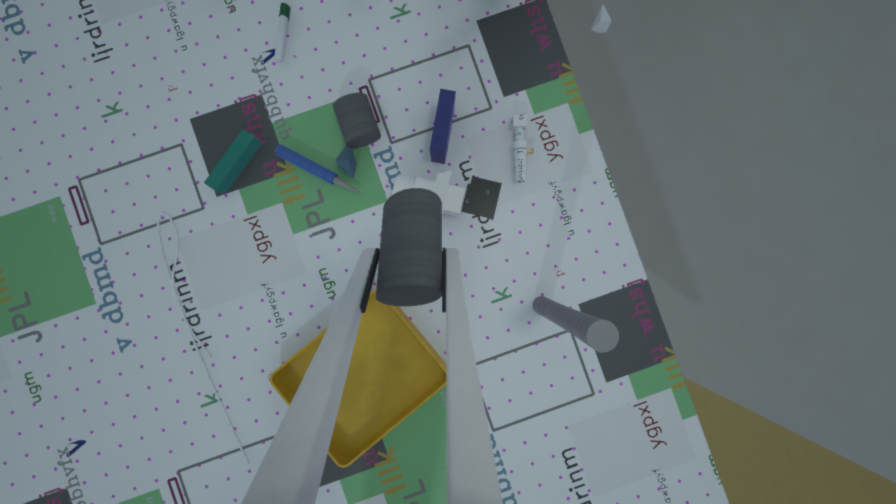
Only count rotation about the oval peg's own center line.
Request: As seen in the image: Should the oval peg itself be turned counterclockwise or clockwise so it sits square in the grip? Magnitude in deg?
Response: Counterclockwise, 24°
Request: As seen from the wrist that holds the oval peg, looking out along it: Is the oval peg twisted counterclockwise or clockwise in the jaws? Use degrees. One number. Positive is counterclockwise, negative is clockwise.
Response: -24
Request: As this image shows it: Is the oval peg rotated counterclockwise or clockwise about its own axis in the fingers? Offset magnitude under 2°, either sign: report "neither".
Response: Clockwise
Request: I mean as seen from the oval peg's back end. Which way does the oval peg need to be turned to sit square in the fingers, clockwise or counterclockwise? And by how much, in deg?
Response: Counterclockwise, 24°
